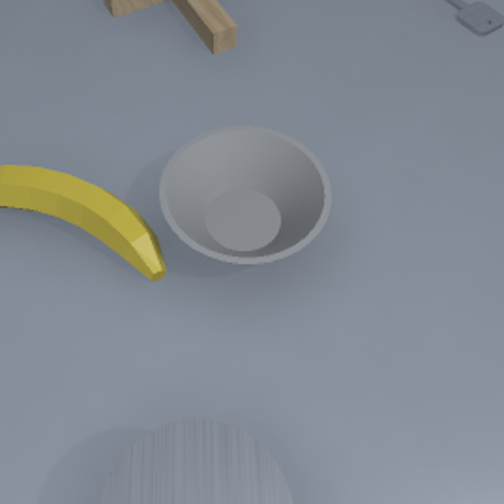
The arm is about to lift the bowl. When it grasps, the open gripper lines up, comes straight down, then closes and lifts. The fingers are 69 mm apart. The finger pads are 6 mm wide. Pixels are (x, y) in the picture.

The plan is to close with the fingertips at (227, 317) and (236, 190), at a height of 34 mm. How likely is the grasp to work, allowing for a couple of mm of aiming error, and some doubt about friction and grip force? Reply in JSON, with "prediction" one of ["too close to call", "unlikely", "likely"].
{"prediction": "unlikely"}
